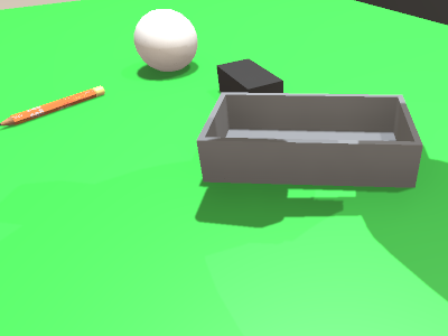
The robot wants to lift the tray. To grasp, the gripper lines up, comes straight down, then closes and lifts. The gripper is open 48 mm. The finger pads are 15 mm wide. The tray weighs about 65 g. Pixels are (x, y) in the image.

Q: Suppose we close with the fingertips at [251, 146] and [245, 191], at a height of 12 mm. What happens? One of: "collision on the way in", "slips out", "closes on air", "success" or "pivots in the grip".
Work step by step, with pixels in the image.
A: Way in: clear.
The fingers overlap it by 19 mm from their tips.
Width at the pads: 4 mm
Once gripped, the pads press on it head-on.
Weight: about 65 g
Center of mass: [309, 141], 49 mm horizontally from the middle of where it's gripped
The pads can hold that.
Answer: success
